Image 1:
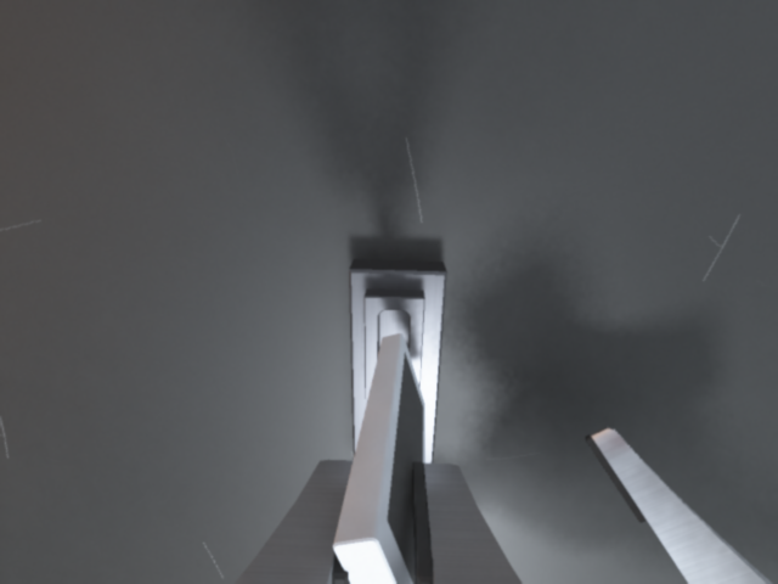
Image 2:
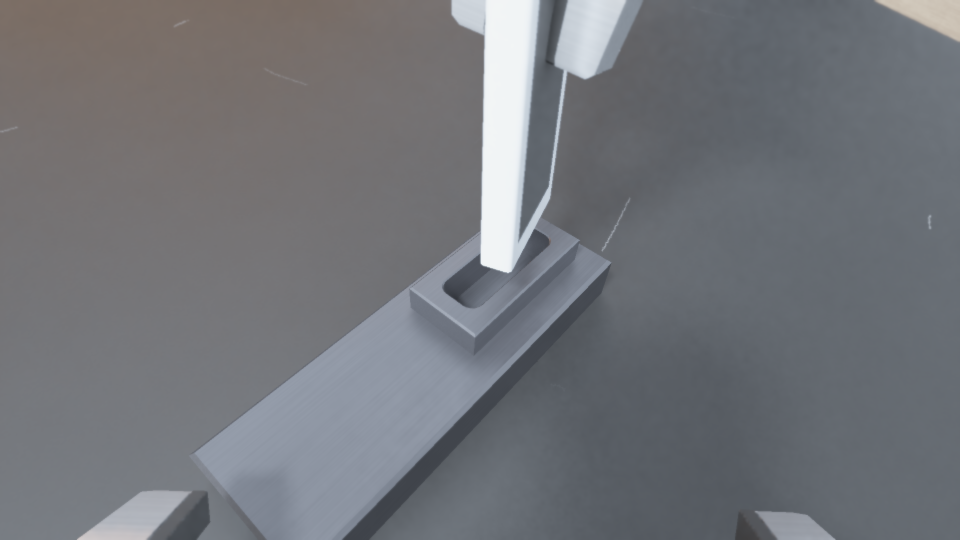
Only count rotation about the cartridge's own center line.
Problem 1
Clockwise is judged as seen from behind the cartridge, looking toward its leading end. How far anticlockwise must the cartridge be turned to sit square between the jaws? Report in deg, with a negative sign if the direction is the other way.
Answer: -18

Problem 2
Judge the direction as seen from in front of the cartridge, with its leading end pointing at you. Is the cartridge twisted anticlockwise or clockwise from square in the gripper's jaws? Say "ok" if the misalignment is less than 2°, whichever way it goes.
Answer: clockwise

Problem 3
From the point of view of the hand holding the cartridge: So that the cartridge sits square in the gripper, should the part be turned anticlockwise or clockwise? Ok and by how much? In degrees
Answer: clockwise, 18°
